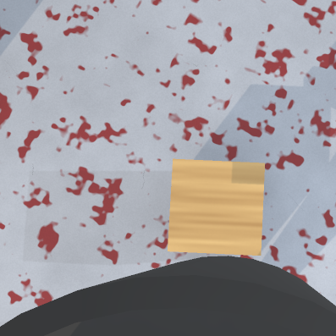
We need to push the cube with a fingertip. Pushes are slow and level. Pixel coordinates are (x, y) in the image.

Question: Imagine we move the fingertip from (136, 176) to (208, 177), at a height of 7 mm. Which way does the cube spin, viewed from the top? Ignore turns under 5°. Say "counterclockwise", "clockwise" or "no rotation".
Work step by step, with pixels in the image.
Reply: In the image, it goes mostly right.
The center of mass is at (219, 209).
The push's line passes above the center of mass.
Pushing right, above the center of mass, turns it clockwise.
Answer: clockwise
